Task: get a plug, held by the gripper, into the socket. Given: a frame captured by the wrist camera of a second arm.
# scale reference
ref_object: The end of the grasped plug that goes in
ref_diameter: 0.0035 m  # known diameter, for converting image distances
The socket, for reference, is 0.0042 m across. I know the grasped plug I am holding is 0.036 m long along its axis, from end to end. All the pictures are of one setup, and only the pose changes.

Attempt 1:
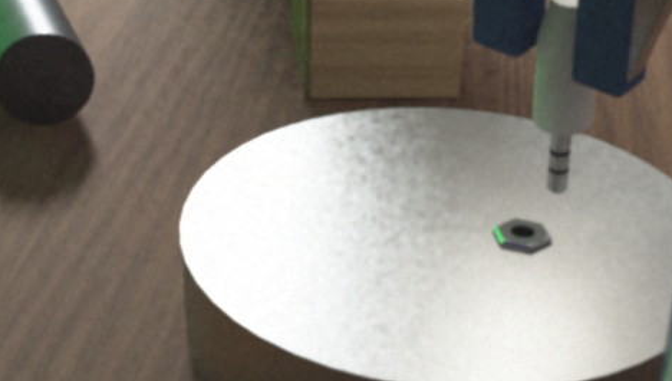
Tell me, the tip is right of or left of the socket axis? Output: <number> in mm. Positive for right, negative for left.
+5
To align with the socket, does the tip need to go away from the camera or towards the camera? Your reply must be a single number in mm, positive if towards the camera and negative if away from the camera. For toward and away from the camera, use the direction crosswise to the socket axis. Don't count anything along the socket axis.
+8
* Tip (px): (557,189)
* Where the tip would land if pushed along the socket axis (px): (553,212)
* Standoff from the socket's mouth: 4 mm

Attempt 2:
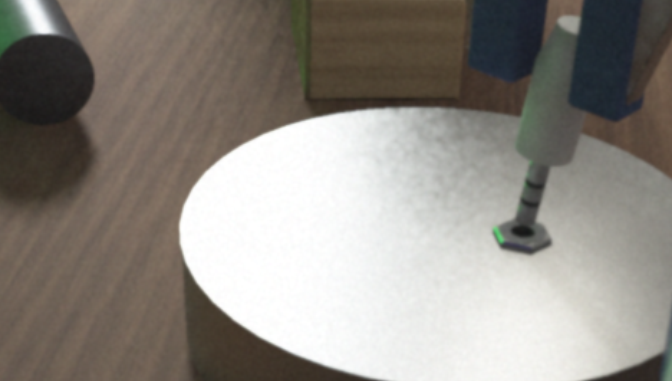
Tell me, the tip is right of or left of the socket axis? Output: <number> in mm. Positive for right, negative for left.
0
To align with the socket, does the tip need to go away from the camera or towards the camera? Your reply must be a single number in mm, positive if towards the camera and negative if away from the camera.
0
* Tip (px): (524,222)
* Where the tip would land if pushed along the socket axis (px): (523,231)
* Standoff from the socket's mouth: 2 mm

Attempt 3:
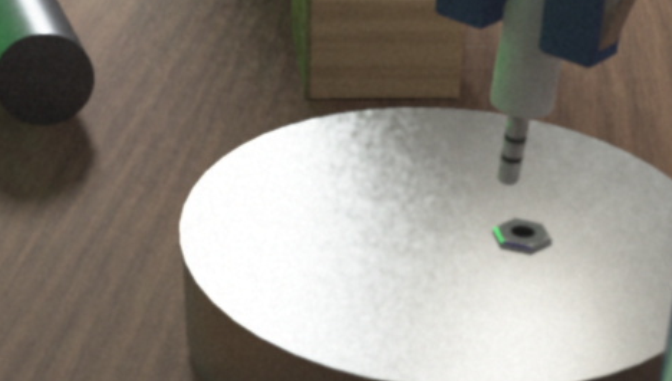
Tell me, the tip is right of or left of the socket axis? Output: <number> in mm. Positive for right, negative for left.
-3
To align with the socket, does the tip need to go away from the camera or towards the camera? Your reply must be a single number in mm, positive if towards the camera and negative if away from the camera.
-5
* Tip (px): (507,181)
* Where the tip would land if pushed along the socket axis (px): (500,245)
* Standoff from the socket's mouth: 12 mm

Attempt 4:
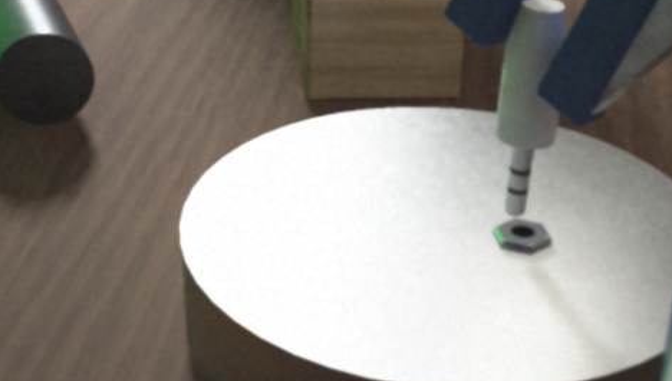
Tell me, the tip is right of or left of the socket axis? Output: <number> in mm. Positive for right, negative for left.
-2
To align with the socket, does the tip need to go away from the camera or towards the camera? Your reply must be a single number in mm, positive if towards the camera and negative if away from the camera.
0
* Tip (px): (514,213)
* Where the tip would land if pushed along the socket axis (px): (512,230)
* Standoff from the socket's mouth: 3 mm

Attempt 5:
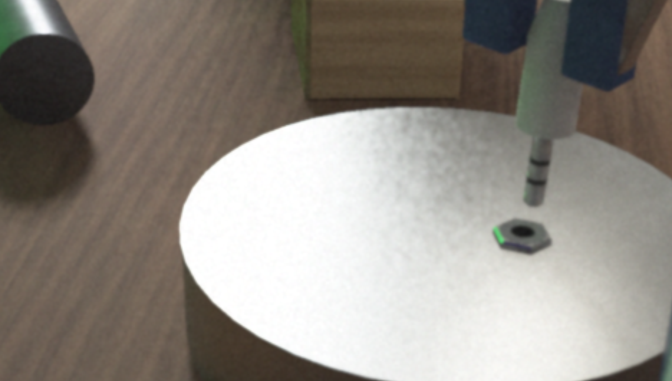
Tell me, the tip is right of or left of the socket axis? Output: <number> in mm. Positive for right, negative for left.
+1
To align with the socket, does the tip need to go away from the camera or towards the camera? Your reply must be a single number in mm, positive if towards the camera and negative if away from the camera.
+2
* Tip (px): (532,203)
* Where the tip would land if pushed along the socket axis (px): (530,225)
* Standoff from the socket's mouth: 4 mm

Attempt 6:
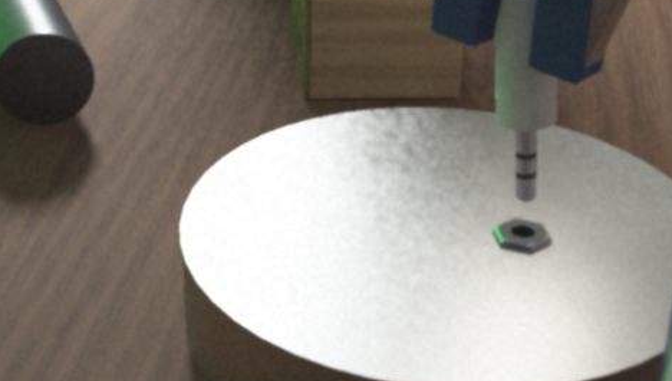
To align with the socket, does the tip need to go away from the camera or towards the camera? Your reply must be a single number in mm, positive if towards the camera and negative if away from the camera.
+3
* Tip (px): (526,198)
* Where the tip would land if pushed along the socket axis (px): (523,223)
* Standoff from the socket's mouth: 5 mm

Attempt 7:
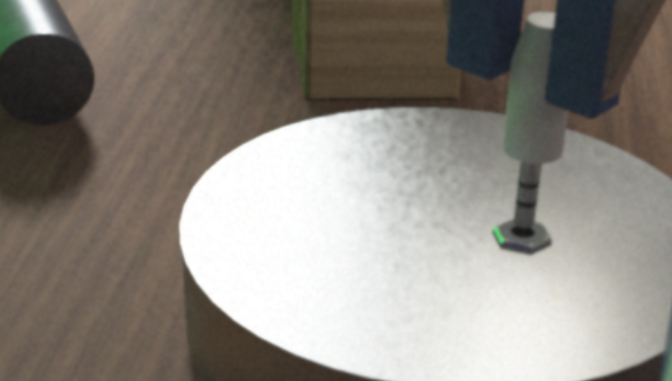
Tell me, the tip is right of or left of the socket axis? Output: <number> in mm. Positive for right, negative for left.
0
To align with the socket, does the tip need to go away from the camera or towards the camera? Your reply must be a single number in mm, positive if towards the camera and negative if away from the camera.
0
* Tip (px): (523,225)
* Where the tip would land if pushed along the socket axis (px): (522,231)
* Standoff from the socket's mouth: 1 mm
